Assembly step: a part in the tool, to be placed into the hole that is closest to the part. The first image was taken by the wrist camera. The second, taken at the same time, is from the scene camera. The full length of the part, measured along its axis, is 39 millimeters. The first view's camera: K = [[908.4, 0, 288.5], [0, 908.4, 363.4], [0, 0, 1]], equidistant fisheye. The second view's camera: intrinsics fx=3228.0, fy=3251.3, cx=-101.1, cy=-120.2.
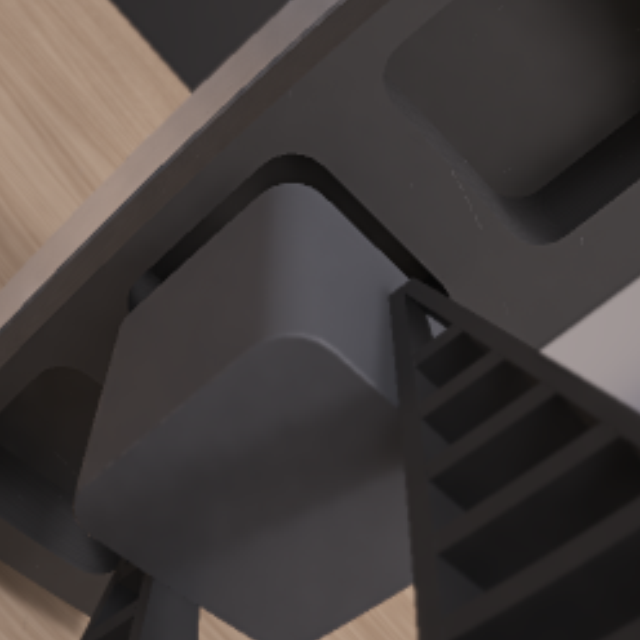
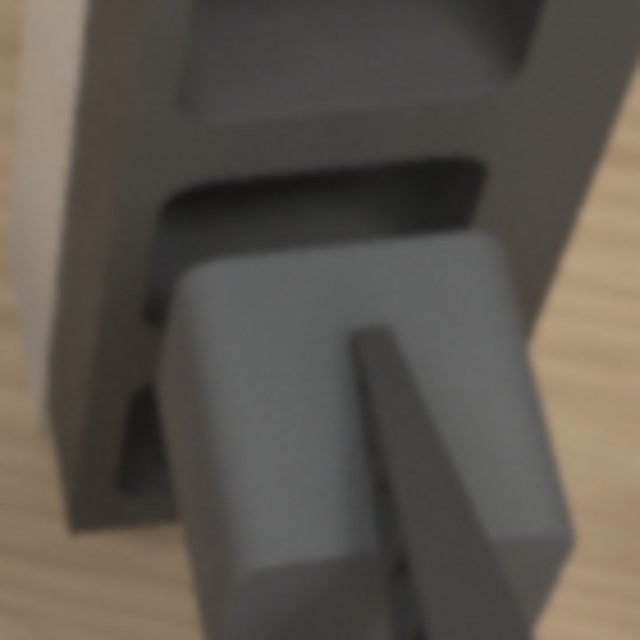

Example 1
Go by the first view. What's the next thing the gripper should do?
It's lined up and straight, so slide it straight in.
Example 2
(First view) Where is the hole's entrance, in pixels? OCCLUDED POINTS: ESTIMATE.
[289, 306]
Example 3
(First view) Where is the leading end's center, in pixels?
[288, 340]
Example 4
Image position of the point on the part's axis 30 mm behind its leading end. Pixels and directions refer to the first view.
[288, 469]
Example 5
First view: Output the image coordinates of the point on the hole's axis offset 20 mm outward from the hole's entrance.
[289, 378]
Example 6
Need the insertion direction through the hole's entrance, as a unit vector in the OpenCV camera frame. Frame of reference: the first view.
[0.00, -0.57, 0.82]
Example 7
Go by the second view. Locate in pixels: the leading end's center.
[324, 318]
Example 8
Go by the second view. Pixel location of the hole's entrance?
[310, 246]
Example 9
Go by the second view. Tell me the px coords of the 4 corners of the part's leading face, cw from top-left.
[177, 262], [509, 225], [457, 370], [152, 405]
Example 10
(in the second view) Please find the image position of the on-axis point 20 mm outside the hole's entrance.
[341, 389]
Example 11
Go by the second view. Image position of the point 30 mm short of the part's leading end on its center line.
[373, 542]
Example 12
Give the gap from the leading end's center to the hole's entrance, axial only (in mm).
10.2 mm
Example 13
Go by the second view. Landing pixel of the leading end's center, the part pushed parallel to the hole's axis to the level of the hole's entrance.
[308, 246]
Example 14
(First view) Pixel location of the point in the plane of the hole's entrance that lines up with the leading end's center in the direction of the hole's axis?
[288, 305]
